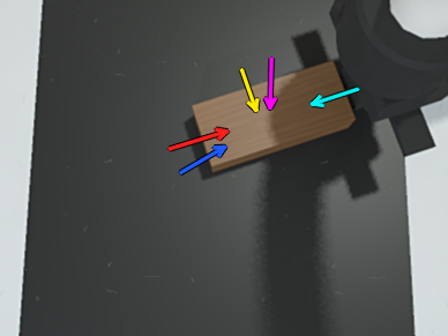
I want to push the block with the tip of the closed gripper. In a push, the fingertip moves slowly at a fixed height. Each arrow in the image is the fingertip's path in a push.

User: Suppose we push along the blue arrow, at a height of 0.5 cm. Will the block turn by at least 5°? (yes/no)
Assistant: no

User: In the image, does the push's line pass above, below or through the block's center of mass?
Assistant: Through it

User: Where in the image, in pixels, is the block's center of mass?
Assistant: [271, 117]

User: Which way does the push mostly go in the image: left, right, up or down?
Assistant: right
